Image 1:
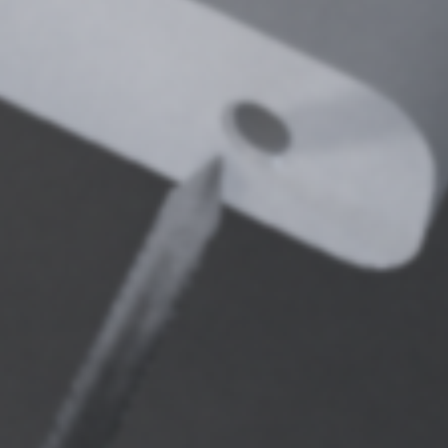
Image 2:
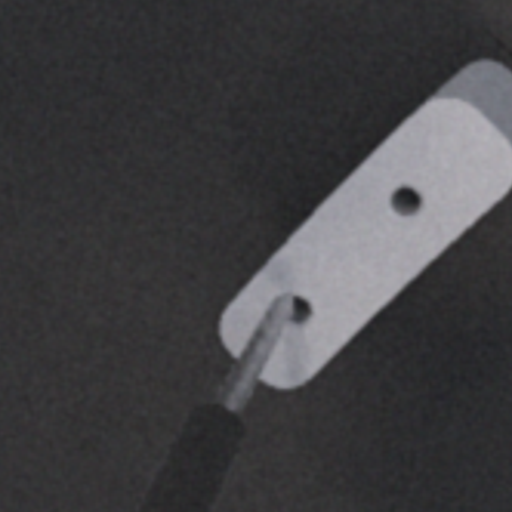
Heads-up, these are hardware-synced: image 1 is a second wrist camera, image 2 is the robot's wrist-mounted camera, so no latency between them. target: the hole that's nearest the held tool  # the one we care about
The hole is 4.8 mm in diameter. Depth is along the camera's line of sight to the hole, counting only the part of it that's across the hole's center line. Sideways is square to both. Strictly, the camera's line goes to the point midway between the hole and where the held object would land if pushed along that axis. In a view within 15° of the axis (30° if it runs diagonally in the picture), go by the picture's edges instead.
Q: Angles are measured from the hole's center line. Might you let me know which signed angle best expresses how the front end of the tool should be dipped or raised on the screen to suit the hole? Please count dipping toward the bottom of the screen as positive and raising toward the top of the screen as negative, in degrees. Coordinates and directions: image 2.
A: +6°

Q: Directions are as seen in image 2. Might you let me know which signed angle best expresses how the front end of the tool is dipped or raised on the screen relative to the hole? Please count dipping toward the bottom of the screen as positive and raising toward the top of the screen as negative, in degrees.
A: -6°

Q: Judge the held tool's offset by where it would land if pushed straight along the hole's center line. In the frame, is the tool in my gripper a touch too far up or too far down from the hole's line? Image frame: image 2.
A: up

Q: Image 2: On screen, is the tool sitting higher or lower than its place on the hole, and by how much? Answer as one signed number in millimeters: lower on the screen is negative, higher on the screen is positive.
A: +4 mm

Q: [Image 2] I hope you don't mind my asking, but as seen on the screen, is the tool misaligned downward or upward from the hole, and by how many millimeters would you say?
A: Upward, 4 mm
